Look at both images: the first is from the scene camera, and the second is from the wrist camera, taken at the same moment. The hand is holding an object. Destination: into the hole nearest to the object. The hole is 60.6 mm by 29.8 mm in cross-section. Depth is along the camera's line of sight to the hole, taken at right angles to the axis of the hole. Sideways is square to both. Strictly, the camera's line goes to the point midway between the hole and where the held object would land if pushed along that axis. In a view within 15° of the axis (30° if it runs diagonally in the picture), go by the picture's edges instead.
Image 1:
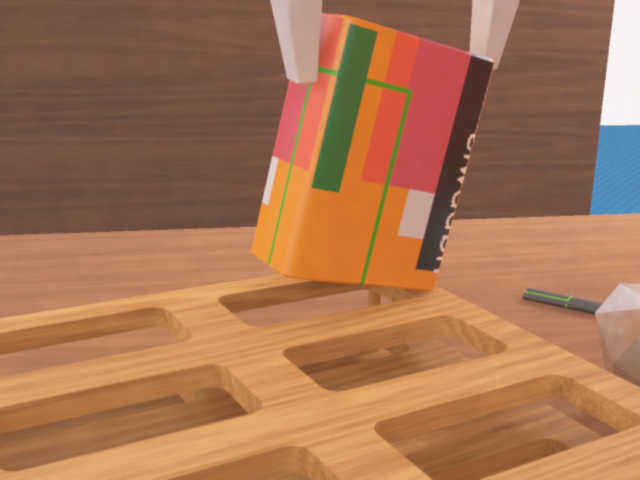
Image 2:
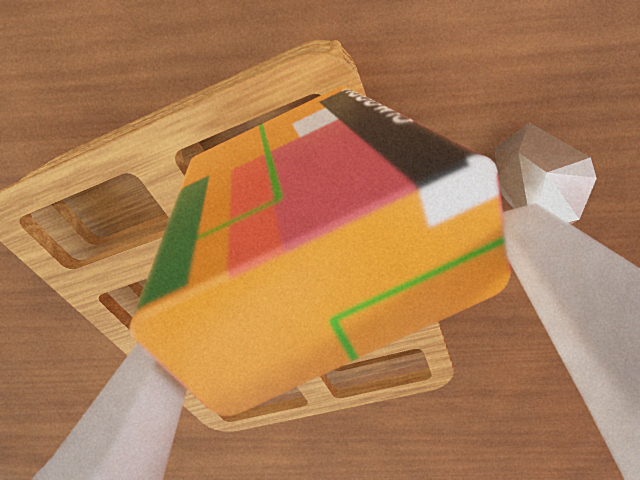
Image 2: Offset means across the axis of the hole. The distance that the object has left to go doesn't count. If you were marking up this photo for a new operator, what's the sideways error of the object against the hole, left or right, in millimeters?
Right, 7 mm
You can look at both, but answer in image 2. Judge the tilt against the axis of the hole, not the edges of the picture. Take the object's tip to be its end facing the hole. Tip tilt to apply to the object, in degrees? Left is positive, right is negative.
-10°
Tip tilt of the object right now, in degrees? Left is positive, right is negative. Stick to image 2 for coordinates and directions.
+10°
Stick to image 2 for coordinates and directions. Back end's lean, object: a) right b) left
a
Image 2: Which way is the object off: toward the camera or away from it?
Toward the camera, 7 mm.
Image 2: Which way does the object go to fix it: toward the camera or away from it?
Away from the camera, 7 mm.
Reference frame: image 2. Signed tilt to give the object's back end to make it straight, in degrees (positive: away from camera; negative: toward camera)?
+9°
